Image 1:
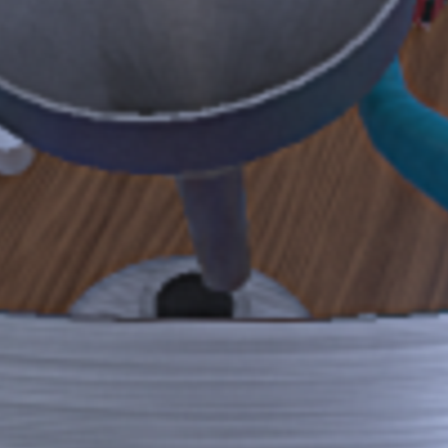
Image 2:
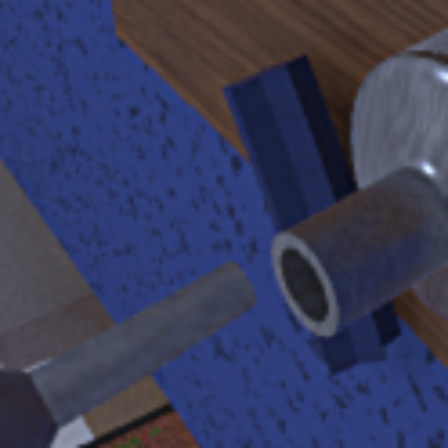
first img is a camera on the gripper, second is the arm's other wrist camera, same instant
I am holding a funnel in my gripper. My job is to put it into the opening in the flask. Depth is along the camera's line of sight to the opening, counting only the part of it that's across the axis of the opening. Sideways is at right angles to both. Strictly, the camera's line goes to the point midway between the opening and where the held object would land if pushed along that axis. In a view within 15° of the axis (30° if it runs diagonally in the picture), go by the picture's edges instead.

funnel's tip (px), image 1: (226, 271)
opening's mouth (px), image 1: (194, 305)
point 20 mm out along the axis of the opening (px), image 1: (198, 257)
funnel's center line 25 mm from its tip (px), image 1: (213, 197)
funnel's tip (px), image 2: (242, 282)
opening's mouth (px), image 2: (303, 285)
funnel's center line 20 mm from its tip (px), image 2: (142, 343)
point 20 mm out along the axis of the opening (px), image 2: (207, 337)
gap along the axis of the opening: 10.4 mm
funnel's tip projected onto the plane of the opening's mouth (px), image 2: (292, 256)
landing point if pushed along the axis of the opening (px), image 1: (223, 295)

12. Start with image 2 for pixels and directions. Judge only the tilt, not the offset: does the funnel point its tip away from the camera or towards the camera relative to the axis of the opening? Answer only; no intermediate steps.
towards

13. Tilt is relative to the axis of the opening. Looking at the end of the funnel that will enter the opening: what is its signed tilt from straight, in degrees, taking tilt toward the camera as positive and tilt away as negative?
7°

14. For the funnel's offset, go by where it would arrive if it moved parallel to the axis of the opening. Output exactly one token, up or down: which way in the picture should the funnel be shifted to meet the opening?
down

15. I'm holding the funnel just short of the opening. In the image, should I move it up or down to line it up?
down

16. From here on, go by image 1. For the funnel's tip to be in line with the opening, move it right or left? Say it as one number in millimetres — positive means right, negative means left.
-5.0

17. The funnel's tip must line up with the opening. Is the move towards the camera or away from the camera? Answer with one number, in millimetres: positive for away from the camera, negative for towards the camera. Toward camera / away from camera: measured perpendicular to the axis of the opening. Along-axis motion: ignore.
-2.6

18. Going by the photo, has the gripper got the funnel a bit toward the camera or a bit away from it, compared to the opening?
A bit away from the camera, 2.6 mm.
